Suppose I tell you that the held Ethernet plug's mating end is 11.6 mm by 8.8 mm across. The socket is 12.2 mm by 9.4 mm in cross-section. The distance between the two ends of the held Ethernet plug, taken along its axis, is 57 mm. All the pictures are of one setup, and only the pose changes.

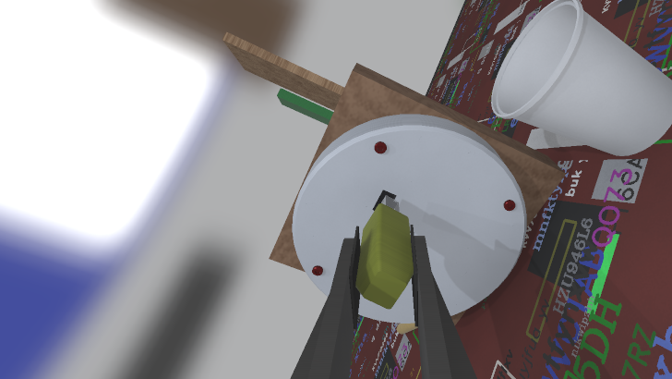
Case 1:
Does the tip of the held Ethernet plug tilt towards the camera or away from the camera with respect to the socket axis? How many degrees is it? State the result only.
Away, 6°

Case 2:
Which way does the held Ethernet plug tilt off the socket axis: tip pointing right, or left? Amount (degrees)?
0°

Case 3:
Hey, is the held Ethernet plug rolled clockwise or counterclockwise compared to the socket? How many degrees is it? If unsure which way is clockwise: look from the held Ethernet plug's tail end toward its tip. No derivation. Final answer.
Clockwise, 4°

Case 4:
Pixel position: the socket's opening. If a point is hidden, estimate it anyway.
(384, 202)

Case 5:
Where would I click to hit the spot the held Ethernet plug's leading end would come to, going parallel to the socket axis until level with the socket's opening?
(386, 199)

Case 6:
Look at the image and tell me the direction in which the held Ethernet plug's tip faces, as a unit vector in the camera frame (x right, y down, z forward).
[-0.03, -0.27, 0.96]

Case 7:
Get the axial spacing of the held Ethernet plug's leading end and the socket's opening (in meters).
0.0078 m

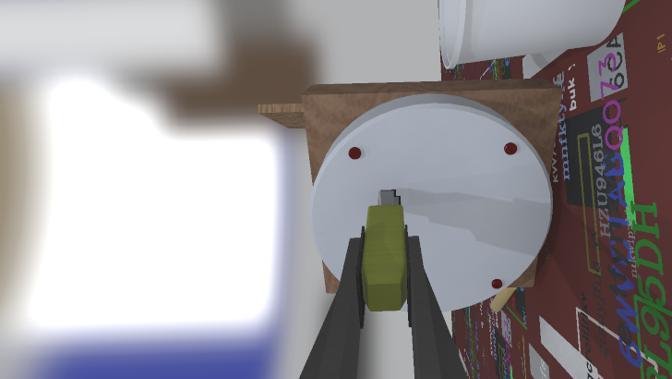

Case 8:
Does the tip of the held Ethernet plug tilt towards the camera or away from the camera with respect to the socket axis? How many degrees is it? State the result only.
0°

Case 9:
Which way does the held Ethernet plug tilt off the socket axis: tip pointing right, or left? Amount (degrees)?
0°

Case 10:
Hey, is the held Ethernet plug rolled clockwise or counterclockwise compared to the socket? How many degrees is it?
0°

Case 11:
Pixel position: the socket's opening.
(388, 201)

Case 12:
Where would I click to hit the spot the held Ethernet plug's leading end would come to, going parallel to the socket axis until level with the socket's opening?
(386, 196)

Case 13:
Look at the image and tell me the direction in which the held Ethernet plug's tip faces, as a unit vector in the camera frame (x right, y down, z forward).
[-0.02, -0.37, 0.93]

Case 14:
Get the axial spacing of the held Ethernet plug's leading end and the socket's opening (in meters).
0.0045 m

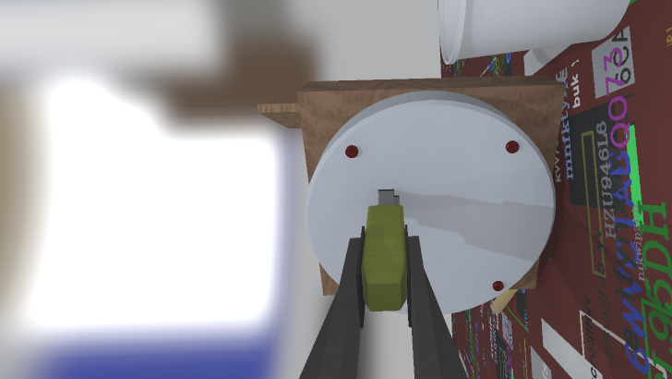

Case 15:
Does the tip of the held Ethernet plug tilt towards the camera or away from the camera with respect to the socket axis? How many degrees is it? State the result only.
0°

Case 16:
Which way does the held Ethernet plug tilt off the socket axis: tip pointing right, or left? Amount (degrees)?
0°

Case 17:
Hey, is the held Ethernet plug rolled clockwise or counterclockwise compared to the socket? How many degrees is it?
0°

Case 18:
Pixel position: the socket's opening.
(386, 201)

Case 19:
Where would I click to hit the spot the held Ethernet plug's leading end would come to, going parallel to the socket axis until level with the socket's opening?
(386, 201)

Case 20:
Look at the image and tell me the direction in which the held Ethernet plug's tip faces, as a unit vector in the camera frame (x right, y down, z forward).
[-0.02, -0.37, 0.93]

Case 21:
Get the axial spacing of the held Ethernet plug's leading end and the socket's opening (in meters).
0.0005 m

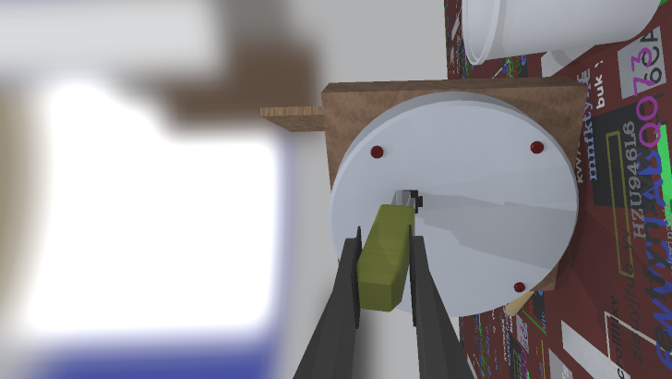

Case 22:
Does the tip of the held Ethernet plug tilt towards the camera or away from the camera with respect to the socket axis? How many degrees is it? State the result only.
0°

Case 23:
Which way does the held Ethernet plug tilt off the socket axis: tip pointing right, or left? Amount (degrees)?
Right, 11°

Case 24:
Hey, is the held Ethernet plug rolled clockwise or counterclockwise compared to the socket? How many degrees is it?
0°

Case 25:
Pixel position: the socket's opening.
(410, 201)

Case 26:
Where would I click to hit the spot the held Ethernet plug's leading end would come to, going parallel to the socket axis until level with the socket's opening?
(403, 200)

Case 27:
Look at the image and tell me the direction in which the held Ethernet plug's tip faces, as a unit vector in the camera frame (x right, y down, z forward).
[0.17, -0.37, 0.91]

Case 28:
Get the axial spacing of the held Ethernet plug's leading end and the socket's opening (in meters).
0.0008 m

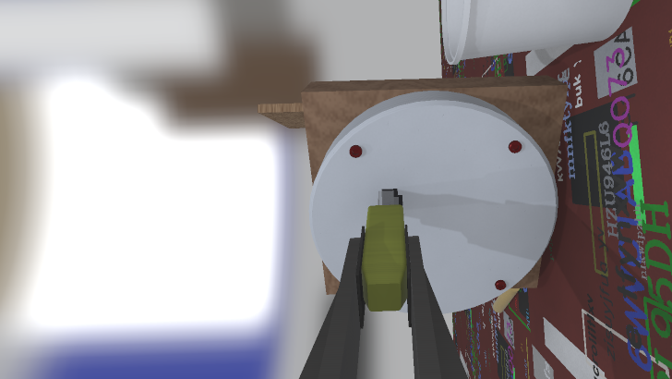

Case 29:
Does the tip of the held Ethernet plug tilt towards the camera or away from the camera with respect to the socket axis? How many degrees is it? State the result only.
0°

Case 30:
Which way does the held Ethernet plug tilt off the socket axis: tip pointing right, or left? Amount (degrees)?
0°

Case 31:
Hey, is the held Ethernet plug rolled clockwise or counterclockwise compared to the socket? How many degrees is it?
0°

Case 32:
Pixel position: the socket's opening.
(390, 200)

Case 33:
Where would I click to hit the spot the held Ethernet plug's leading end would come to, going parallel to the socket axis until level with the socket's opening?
(386, 200)

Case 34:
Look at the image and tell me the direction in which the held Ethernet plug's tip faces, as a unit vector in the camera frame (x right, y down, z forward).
[-0.02, -0.37, 0.93]

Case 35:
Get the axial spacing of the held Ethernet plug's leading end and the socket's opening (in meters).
0.0015 m

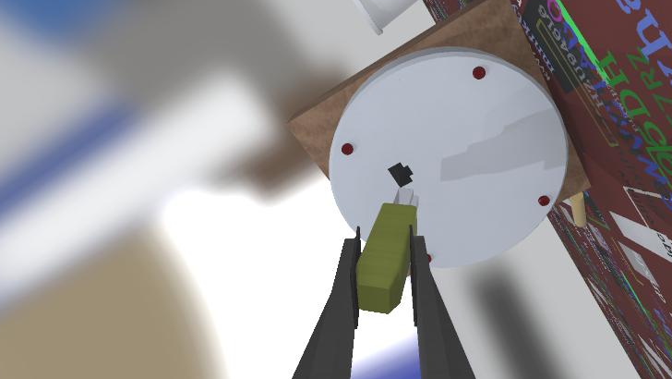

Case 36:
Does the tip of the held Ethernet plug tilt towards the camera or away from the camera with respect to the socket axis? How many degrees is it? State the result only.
Towards, 1°

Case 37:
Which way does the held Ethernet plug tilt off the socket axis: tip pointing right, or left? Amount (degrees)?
Right, 13°

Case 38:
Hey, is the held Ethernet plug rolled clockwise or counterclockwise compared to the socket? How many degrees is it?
Clockwise, 30°

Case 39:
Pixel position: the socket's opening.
(400, 175)

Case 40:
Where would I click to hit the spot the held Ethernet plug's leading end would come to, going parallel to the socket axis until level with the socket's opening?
(404, 181)

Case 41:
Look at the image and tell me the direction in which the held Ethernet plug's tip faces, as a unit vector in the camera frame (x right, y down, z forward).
[0.20, -0.41, 0.89]

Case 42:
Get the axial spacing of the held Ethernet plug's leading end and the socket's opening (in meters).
0.0162 m

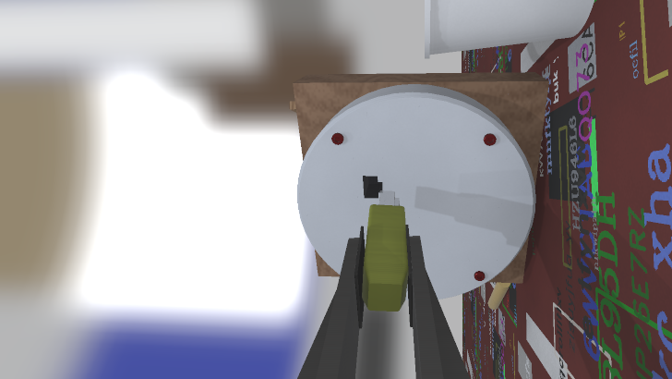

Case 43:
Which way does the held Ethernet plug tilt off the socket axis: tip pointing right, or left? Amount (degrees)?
Left, 5°

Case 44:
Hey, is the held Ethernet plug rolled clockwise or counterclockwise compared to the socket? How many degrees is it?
Clockwise, 6°

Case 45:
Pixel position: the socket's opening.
(370, 187)

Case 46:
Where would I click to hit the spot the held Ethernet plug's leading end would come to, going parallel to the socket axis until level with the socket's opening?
(389, 189)

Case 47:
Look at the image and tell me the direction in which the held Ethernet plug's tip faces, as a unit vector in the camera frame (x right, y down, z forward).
[-0.02, -0.37, 0.93]

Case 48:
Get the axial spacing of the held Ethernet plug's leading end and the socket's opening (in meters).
0.0114 m

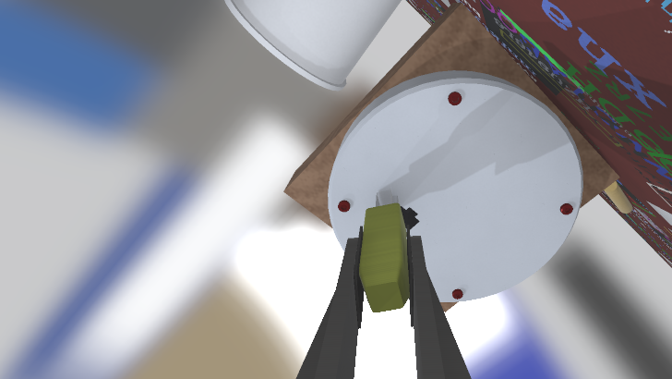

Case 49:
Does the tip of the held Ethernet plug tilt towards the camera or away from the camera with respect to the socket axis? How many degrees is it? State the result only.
0°

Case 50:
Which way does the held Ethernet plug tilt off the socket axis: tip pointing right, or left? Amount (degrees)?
0°

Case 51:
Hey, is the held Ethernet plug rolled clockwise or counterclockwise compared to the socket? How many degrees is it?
Clockwise, 34°

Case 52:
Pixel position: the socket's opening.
(405, 218)

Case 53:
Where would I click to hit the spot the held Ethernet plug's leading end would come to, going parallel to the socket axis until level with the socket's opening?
(386, 201)

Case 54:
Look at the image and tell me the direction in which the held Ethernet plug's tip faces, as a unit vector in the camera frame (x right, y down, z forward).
[-0.02, -0.37, 0.93]

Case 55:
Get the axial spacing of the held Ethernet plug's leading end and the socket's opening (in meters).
0.0005 m
